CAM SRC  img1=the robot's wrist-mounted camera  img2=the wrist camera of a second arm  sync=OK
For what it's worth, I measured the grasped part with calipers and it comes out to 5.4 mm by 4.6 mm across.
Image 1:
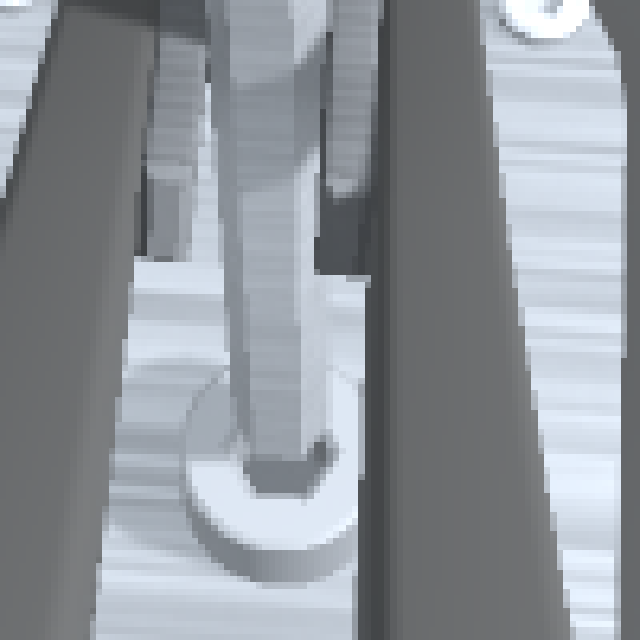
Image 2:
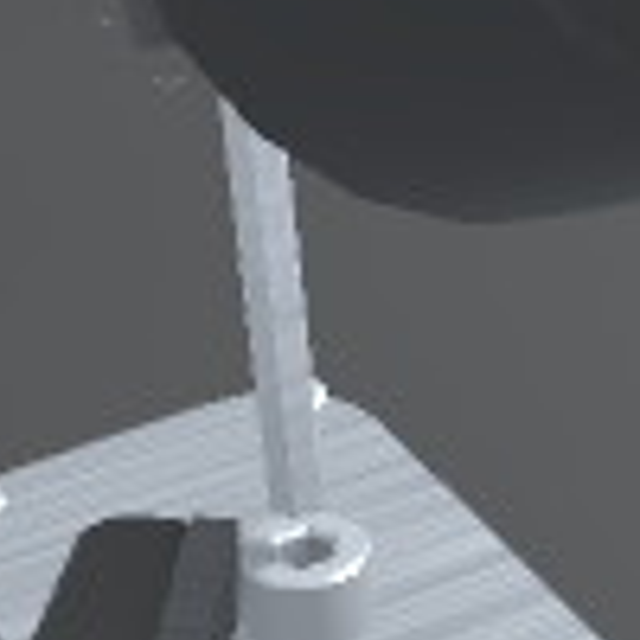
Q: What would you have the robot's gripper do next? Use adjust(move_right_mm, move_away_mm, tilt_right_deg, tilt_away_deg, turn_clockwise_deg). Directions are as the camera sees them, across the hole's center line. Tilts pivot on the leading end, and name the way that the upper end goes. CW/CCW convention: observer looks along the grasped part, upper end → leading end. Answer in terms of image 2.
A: adjust(0.0, -0.1, 0, 0, 0)
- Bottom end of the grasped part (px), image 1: x=280, y=420
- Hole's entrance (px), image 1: x=281, y=447
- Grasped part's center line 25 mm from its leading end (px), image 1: x=274, y=257
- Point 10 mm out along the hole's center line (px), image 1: x=280, y=389
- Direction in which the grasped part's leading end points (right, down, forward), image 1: [0.05, 0.51, 0.86]
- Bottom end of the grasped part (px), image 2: x=298, y=504
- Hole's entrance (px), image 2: x=303, y=547
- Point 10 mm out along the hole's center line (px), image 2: x=292, y=453
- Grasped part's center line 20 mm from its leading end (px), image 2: x=275, y=310
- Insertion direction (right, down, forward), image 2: [0.06, 0.86, 0.50]
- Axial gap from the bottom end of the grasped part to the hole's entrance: 4.6 mm
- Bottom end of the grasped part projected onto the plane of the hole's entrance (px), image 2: x=302, y=547
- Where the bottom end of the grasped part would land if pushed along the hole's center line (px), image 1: x=281, y=446
